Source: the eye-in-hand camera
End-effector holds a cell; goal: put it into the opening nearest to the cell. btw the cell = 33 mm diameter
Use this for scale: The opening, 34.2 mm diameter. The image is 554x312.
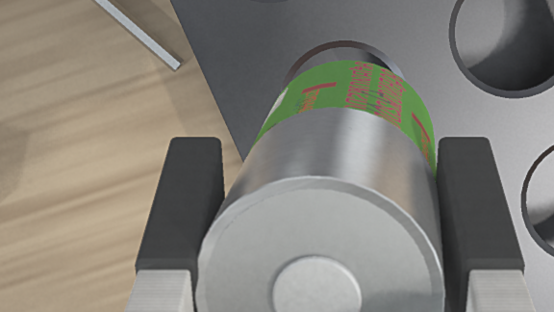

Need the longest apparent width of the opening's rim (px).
119
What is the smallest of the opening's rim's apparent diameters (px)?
117
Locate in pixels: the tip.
(349, 141)
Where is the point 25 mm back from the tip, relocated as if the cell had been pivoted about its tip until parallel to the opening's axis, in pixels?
(352, 165)
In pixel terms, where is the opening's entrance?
(344, 106)
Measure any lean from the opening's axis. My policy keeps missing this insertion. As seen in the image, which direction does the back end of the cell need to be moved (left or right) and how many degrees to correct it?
Right, 5 degrees
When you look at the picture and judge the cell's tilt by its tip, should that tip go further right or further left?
The tip should go further left.
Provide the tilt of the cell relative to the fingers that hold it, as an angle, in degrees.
14
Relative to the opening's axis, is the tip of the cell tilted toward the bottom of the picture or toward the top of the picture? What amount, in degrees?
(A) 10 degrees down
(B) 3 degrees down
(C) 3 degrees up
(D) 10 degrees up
D
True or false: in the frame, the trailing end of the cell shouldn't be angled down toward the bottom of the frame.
True
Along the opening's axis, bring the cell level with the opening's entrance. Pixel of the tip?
(343, 95)
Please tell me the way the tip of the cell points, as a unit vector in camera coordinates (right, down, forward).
[0.09, -0.26, 0.96]
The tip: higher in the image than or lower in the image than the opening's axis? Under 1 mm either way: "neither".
Higher
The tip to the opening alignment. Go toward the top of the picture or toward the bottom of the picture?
Down
